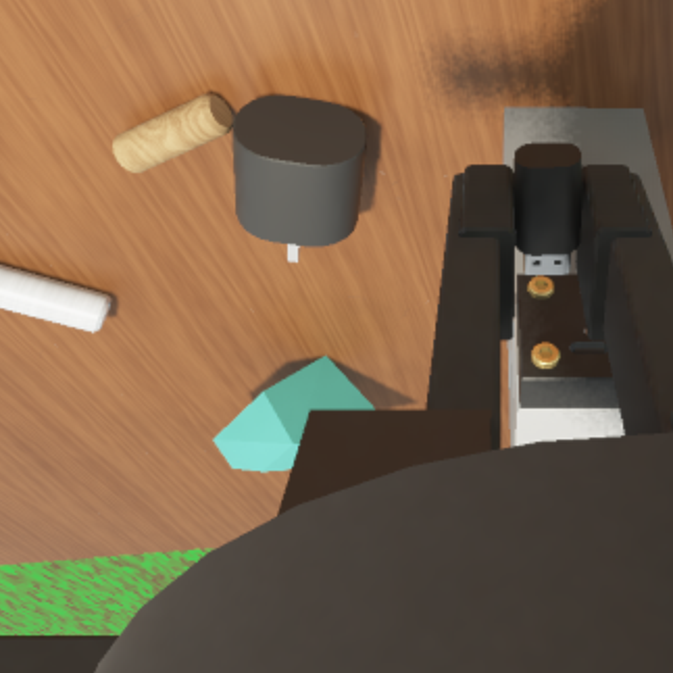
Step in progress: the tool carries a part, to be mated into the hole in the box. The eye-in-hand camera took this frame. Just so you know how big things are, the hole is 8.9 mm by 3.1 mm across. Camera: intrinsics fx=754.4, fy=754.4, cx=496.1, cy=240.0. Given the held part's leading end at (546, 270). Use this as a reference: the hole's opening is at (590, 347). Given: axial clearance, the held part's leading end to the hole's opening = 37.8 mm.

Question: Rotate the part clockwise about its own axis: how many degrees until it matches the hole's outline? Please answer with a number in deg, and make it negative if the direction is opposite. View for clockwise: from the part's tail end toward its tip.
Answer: -1
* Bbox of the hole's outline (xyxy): [570, 342, 609, 353]
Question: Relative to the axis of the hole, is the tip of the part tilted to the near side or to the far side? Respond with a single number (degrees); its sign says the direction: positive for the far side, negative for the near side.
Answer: -2
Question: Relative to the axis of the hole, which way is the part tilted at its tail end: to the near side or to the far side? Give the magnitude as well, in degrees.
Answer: Far side, 2°
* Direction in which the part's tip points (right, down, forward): [0.04, 0.72, 0.69]
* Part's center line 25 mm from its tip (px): (547, 158)
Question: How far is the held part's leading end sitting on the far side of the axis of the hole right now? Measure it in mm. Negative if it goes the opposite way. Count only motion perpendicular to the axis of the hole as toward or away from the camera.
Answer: -13
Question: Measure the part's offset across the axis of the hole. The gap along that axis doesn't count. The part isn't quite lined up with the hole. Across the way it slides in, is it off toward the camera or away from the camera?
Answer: toward
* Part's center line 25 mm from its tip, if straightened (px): (556, 161)
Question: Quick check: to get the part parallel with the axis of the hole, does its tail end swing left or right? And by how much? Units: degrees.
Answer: Right, 3°
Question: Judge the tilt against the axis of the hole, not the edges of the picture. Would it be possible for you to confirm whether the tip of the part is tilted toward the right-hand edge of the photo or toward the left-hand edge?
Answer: It is tilted toward the right-hand edge.
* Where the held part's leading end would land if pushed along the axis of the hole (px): (535, 389)
